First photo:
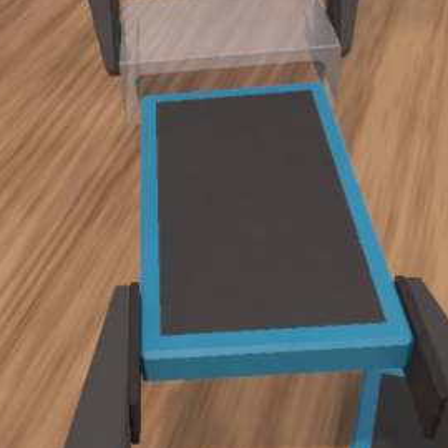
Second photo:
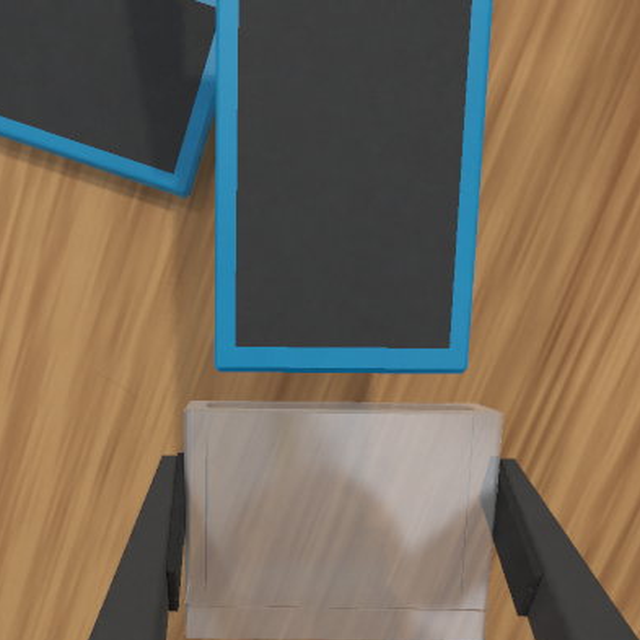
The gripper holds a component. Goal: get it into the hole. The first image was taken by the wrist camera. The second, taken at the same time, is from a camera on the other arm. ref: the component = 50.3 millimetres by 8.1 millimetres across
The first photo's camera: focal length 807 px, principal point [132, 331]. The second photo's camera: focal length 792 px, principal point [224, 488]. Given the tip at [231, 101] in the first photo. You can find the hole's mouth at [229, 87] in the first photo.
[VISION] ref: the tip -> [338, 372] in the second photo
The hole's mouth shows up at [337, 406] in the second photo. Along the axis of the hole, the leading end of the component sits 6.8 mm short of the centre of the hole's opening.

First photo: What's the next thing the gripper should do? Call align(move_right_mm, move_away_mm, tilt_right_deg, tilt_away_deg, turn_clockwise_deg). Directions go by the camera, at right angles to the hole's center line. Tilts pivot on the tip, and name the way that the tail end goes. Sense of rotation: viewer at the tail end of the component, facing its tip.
align(0.1, -0.8, 0, 0, 0)

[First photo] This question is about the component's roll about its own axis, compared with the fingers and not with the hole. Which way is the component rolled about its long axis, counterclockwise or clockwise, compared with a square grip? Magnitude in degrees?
3° counterclockwise
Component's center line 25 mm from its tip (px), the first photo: [239, 147]
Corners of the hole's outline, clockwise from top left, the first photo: [134, 75], [326, 60], [323, 98], [137, 112]
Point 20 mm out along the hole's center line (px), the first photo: [235, 121]
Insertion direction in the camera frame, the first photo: [0.01, -0.68, 0.73]
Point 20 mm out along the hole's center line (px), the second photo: [341, 305]
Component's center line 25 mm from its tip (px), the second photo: [343, 243]
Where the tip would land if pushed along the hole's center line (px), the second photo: [337, 405]
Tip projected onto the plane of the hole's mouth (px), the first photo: [229, 89]
